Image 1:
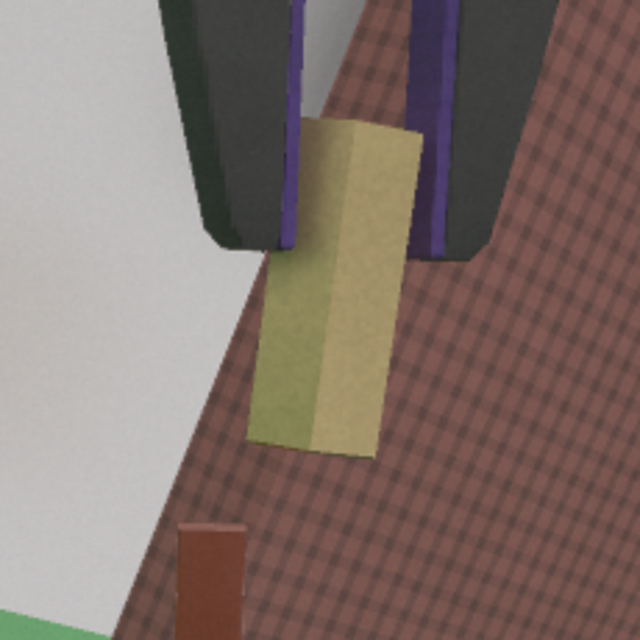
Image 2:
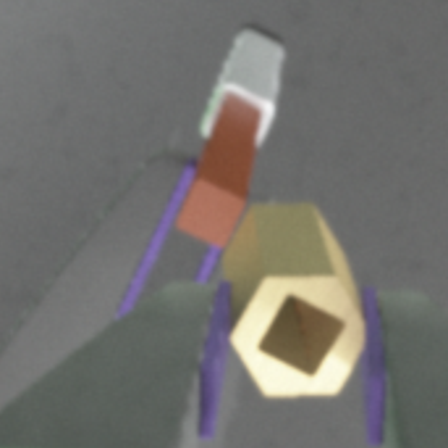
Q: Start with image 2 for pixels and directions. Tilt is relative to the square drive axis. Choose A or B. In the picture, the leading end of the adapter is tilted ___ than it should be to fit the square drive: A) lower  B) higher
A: B

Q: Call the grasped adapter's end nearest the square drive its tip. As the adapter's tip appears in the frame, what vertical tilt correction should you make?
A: Tip tilted down

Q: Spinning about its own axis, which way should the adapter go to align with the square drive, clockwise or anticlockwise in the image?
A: It should go anticlockwise.

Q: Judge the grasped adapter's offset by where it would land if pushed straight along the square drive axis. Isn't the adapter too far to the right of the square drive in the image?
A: Yes

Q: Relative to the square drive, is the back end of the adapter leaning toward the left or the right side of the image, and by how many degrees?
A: Toward the right side, 4.9 degrees

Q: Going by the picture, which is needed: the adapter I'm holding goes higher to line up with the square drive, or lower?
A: higher

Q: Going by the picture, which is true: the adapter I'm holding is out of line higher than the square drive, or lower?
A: lower
